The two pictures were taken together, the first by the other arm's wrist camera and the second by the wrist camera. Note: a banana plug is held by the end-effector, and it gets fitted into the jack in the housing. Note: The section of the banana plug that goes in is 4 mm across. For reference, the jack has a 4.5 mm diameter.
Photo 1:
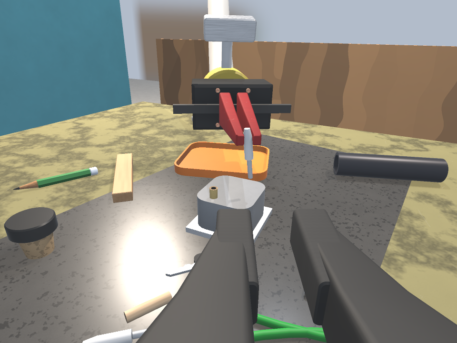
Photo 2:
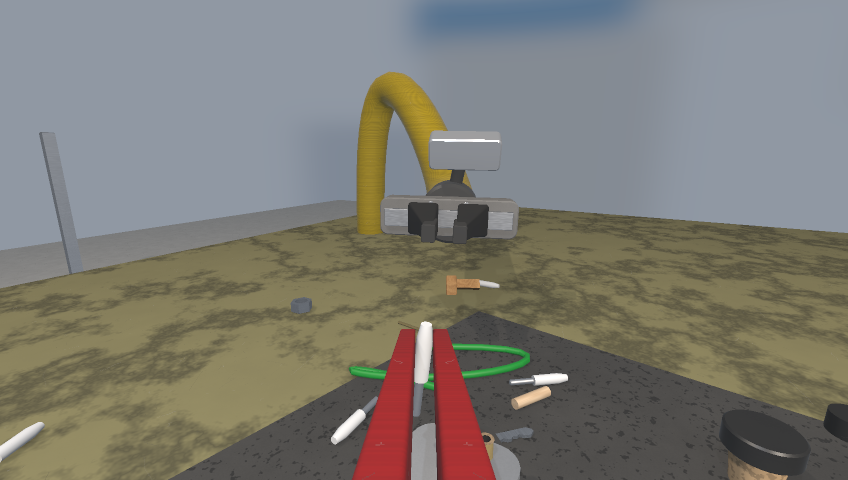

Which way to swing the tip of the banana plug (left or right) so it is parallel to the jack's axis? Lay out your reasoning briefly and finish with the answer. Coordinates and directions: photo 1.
Tip at [250, 178]
30 mm back along its center line: [248, 145]
If it were straight, that would be at [252, 144]
The difference has a component of 4.1 px left
At about 1.24 px/mm, that's 4.1 / 1.24 = 3.3 mm
Its tail end leans asin(3.3 / 30) = 6° that way, so its tip points right
Answer: Left

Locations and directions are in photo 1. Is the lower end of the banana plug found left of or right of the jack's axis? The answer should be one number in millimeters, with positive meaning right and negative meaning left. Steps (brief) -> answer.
Tip at [250, 178], jack at [213, 188]
Gap along the axis ≈ 10.0 mm
Pushed straight in, it lands at [249, 188]
Its miss has a component of 36.4 px right
Scale that way ≈ 1.16 px/mm
Offset = 36.4 / 1.16 = 31.4 mm
Answer: 31.4
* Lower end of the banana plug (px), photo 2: [415, 414]
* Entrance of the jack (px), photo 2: [485, 438]
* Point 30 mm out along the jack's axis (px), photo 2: [488, 378]
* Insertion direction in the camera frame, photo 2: [0.00, 0.97, 0.23]
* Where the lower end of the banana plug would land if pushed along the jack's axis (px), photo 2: [415, 434]
